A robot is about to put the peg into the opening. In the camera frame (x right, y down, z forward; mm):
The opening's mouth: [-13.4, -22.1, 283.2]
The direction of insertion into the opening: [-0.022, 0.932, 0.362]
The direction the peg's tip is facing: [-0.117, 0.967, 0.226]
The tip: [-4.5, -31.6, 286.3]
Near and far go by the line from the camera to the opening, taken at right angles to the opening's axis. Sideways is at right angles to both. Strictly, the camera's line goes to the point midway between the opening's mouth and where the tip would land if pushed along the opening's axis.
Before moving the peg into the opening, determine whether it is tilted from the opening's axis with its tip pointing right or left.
Left
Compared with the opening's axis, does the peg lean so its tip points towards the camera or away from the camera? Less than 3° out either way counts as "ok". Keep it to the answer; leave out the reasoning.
Towards
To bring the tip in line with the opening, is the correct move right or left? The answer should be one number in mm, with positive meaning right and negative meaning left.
-8.9
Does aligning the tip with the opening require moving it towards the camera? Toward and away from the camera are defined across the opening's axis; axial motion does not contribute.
Yes
